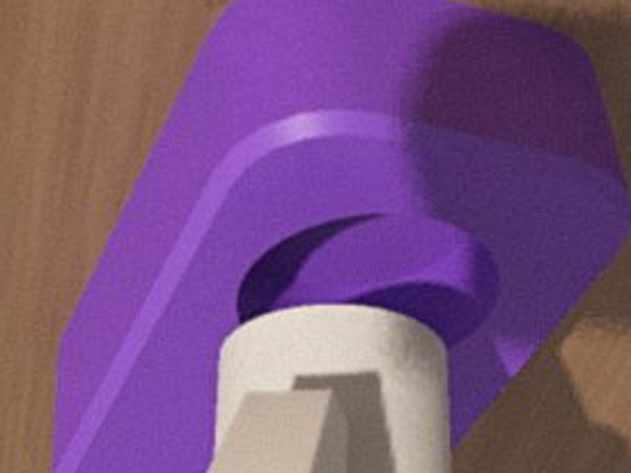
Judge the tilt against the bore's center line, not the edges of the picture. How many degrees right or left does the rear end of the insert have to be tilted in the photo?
5° right.
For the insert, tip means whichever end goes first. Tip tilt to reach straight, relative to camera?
7° away from the camera.
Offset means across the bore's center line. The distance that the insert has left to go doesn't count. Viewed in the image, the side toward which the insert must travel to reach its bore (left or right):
Right
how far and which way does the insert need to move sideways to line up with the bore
4 mm right
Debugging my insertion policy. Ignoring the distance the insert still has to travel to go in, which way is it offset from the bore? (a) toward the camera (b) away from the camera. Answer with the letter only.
a
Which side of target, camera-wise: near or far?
Near.
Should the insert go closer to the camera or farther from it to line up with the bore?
Farther
